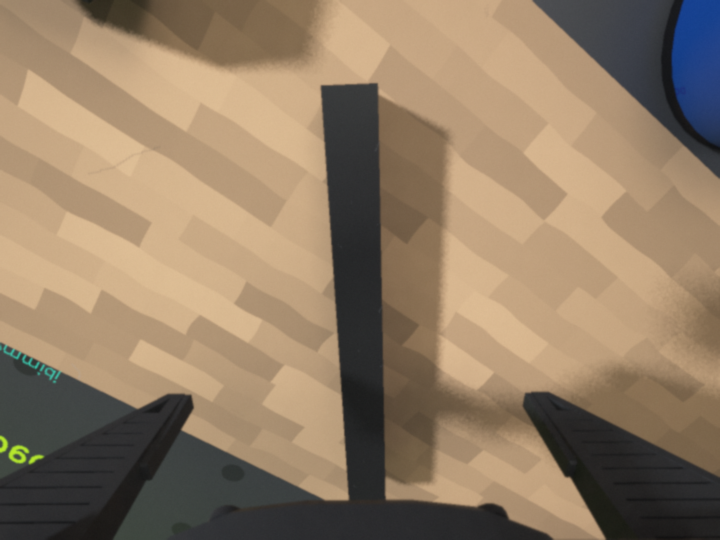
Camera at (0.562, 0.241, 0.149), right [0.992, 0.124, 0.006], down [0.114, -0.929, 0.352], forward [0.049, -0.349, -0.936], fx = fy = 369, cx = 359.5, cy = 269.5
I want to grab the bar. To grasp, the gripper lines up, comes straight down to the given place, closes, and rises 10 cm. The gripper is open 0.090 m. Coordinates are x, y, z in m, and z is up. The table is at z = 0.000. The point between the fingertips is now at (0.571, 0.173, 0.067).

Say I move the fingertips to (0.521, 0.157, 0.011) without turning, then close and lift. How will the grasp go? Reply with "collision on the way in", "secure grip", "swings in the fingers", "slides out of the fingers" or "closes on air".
collision on the way in
